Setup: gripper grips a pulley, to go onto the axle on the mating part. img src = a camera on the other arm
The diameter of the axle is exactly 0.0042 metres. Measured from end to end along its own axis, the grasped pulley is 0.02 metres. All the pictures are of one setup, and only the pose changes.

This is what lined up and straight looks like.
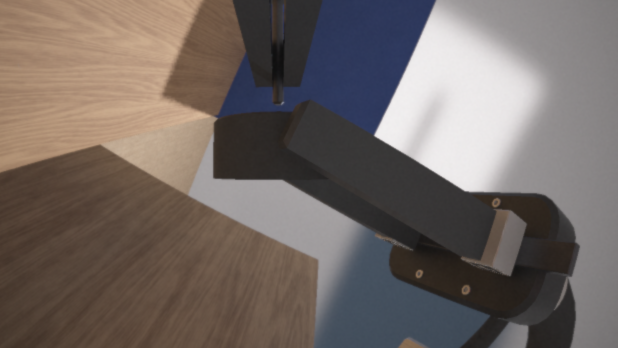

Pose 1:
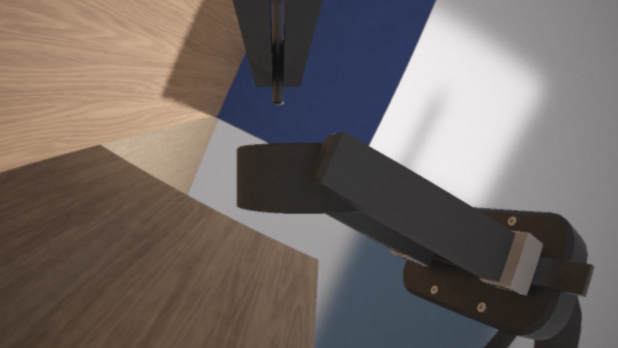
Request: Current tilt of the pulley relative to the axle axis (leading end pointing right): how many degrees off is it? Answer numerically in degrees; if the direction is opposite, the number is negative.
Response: 0

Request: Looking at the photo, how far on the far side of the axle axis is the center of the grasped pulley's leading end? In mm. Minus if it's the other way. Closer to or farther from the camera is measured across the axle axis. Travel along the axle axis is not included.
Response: -2.6

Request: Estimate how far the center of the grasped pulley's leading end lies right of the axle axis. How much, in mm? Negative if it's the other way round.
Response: 8.9

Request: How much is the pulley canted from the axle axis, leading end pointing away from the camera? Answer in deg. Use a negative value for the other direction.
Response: 0

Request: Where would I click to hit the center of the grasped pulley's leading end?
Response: (302, 147)

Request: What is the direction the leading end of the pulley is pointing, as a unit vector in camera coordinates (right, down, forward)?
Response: [0.00, -1.00, 0.08]

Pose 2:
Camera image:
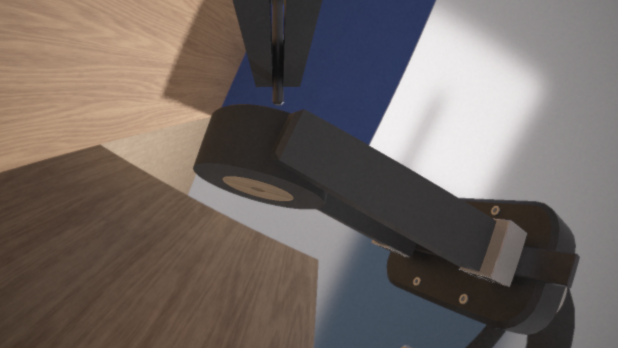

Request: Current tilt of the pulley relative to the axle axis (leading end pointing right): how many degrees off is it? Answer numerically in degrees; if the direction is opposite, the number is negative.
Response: 15

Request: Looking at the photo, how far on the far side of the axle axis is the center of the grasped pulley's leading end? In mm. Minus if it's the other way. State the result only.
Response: -0.5

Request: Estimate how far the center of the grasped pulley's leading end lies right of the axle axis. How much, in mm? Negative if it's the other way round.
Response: -1.9

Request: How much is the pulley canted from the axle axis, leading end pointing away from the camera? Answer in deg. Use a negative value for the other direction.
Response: 16

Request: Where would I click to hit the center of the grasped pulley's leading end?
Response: (272, 136)

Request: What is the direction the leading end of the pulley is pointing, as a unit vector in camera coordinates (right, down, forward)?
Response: [0.25, -0.90, 0.35]

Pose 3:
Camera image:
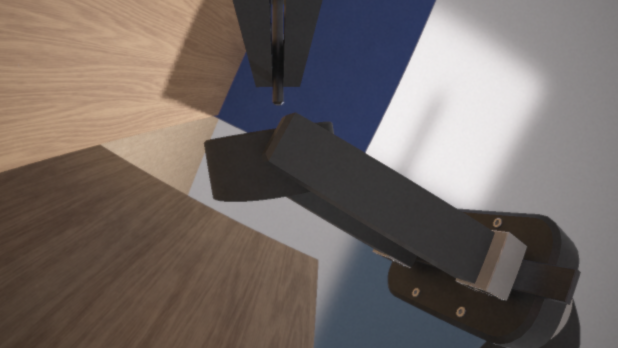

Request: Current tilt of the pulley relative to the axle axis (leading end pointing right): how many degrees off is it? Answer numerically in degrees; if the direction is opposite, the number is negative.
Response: -9

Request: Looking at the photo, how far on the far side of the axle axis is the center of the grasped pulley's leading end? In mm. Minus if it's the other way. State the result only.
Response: -1.2

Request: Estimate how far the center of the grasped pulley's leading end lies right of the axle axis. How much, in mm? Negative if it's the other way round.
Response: -3.8

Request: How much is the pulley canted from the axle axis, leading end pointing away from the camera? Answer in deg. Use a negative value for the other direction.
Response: -6

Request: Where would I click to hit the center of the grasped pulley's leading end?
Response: (267, 130)

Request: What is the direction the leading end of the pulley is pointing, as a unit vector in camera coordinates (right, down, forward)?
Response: [-0.15, -0.99, -0.02]

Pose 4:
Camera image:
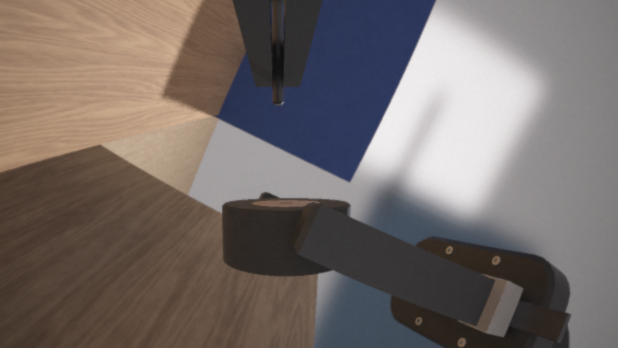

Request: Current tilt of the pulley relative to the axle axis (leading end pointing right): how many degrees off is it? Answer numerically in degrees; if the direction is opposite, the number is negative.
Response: 0

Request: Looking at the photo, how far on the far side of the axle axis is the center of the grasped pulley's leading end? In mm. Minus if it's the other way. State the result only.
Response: 1.1

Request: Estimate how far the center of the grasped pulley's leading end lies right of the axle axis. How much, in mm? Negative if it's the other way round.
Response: 2.9

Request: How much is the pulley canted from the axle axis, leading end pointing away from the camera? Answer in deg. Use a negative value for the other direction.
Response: 0

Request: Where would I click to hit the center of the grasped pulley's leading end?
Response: (286, 203)

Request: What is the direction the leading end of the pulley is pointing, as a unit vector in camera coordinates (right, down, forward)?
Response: [0.00, -1.00, 0.09]

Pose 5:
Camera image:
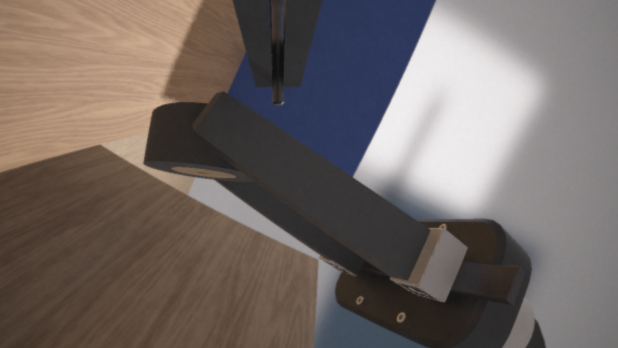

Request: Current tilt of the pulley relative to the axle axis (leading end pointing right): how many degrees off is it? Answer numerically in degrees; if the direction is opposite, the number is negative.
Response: 6

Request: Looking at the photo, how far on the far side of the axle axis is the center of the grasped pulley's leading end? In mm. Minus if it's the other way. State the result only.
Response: 9.8

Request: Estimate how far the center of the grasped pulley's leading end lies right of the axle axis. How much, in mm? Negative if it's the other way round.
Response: -25.6

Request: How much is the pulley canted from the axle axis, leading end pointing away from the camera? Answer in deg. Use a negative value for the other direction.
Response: 7

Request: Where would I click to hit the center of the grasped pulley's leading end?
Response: (210, 121)

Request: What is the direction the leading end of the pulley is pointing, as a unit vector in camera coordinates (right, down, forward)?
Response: [0.09, -0.97, 0.22]

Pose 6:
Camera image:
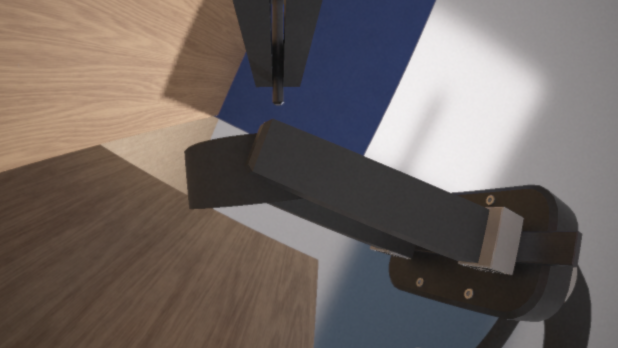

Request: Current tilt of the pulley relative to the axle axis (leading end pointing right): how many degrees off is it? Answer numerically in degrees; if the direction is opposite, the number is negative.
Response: -6

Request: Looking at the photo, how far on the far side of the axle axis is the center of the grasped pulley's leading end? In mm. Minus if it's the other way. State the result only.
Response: -1.8

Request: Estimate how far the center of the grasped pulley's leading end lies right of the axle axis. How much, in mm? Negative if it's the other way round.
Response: -10.3

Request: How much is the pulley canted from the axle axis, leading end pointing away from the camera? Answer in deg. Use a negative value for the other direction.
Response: 4

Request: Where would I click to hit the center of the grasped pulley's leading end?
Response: (249, 145)

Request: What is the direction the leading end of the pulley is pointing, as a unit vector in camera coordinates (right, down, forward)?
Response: [-0.11, -0.98, 0.15]

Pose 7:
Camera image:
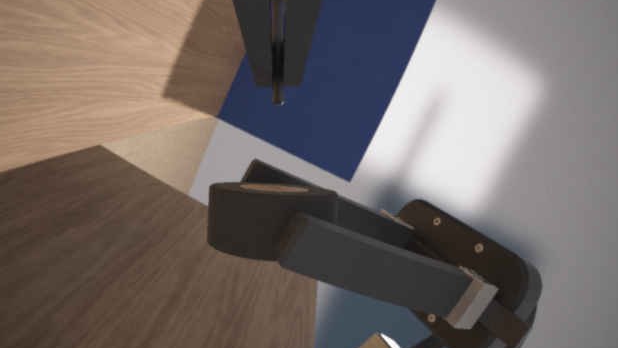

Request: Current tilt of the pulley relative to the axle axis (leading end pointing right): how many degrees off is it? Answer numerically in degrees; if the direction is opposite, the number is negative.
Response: 4

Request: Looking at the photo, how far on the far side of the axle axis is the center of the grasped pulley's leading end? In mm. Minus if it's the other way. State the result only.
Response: 0.6

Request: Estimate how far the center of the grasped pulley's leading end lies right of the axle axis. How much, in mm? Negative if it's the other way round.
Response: -1.6

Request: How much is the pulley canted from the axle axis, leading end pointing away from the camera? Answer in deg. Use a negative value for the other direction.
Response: -2

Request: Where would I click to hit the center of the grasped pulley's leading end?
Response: (273, 187)

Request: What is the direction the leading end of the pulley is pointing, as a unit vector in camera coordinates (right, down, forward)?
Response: [0.06, -1.00, 0.05]
